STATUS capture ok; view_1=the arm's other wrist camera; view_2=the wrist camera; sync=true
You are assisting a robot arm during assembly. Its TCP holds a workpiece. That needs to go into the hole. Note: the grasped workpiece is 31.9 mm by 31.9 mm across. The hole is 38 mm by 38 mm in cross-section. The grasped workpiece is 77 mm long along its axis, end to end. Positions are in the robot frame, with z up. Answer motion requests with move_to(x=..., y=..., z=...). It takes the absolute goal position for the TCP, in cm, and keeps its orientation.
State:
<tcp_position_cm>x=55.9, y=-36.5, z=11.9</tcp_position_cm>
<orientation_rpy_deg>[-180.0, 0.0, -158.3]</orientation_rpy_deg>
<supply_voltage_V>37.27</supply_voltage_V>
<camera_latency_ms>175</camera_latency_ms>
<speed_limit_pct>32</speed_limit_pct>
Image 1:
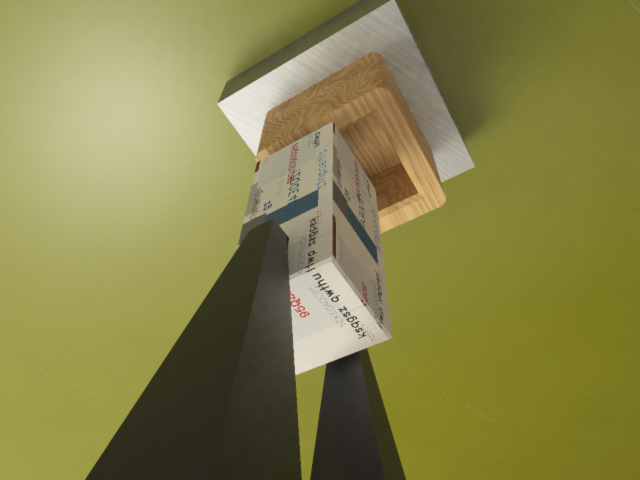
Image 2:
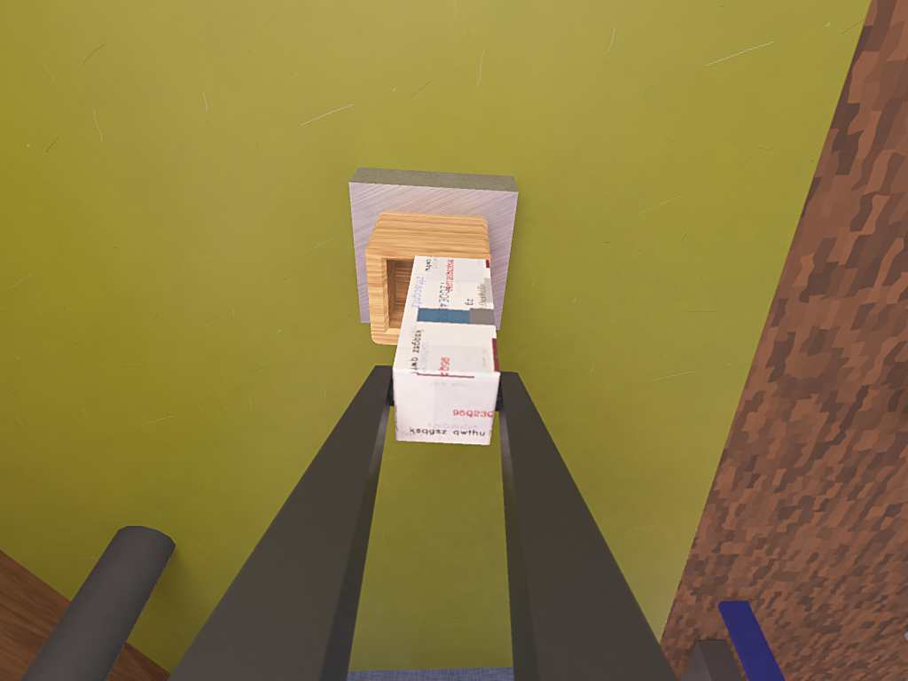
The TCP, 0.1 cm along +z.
move_to(x=55.9, y=-36.5, z=12.0)
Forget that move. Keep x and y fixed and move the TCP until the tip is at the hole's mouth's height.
move_to(x=55.9, y=-36.5, z=11.5)
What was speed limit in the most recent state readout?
32%
